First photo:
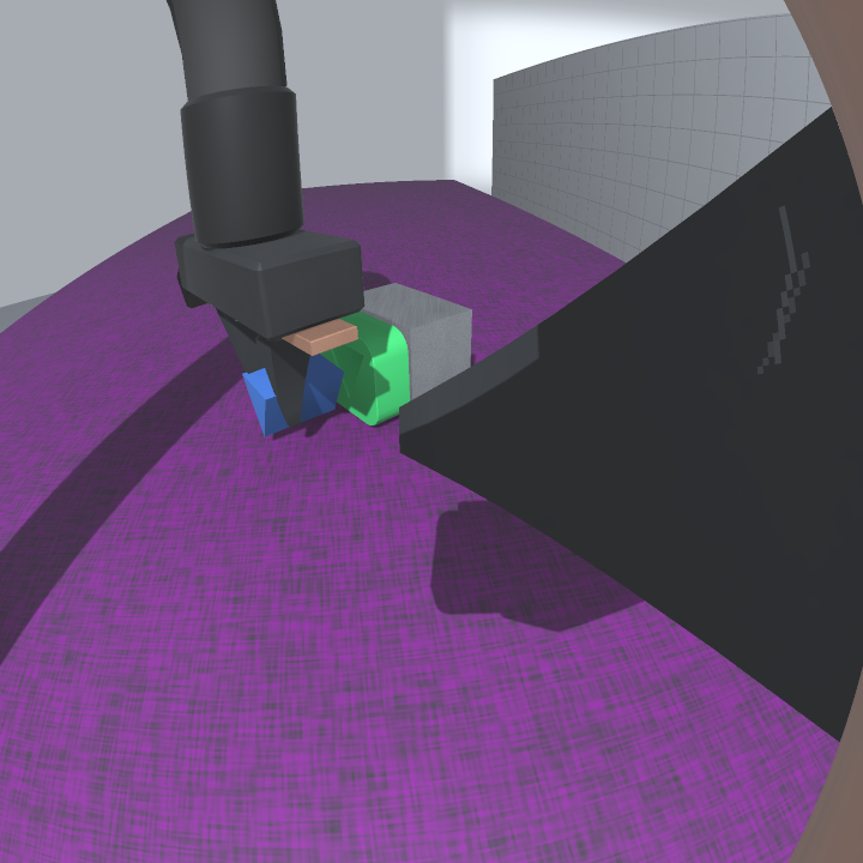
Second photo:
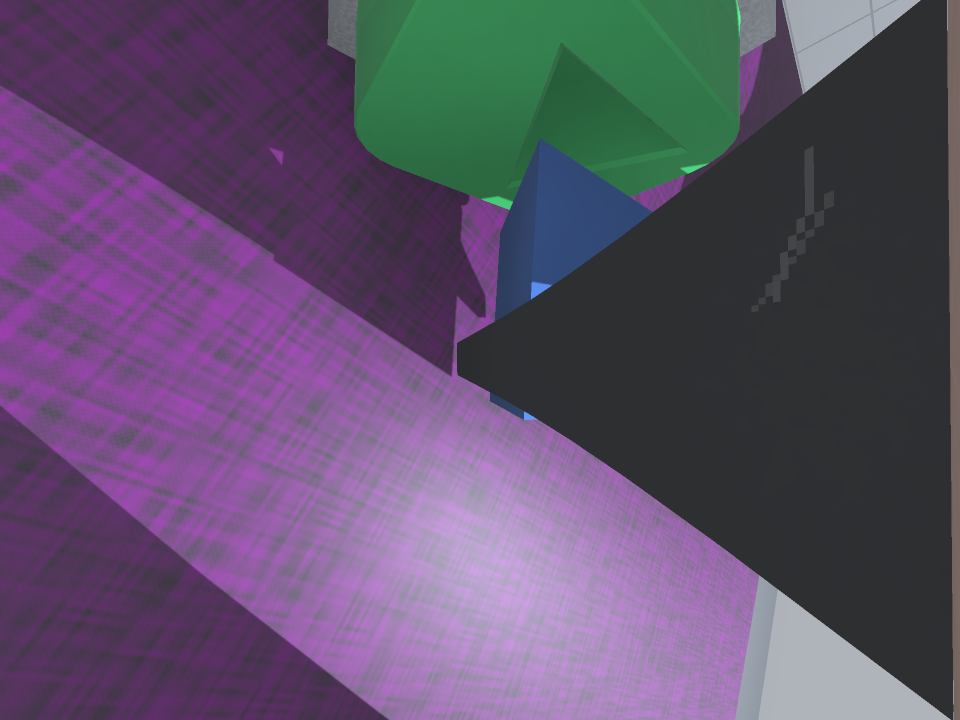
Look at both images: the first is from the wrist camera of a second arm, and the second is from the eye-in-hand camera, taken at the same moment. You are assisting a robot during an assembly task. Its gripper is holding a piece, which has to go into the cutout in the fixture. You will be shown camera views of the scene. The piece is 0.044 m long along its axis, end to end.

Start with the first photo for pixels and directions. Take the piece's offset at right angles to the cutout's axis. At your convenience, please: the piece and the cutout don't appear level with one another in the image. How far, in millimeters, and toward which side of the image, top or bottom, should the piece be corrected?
Toward the top, 4 mm
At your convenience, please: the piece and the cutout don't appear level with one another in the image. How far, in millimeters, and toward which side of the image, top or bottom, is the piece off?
Toward the bottom, 4 mm
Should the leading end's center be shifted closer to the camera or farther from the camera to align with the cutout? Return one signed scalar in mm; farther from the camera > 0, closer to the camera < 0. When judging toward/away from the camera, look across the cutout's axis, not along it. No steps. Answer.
-2
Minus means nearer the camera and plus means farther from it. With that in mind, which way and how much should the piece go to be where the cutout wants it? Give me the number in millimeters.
-2 mm
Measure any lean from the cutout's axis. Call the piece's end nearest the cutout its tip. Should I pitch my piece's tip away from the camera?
Yes.
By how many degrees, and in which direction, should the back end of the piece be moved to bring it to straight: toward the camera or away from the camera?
3°, toward the camera
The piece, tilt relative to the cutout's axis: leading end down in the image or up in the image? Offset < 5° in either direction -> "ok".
ok
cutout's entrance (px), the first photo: [345, 363]
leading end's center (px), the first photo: [330, 377]
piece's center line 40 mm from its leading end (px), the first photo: [263, 401]
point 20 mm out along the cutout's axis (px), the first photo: [314, 375]
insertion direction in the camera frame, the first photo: [0.75, -0.37, 0.54]
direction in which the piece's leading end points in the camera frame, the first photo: [0.79, -0.35, 0.50]
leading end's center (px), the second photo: [563, 202]
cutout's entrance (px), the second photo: [582, 142]
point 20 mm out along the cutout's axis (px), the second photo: [581, 241]
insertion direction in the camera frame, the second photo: [0.02, -1.00, 0.02]
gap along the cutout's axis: 10 mm
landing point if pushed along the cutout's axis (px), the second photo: [564, 154]
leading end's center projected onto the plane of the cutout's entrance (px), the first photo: [346, 371]
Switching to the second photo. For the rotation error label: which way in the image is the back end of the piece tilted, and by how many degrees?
Left, 2°
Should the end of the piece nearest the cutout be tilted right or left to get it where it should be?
left
